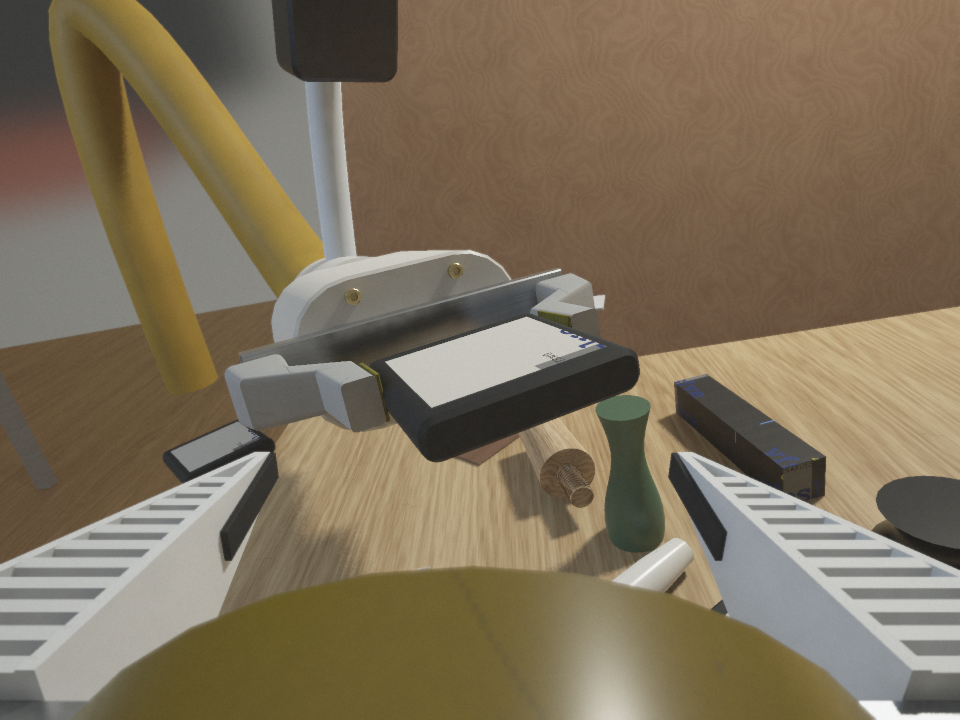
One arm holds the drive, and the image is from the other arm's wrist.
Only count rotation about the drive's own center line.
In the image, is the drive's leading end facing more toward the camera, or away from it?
toward

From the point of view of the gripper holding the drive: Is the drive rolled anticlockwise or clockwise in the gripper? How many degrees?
clockwise, 2°

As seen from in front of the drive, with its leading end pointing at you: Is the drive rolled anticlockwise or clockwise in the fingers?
anticlockwise
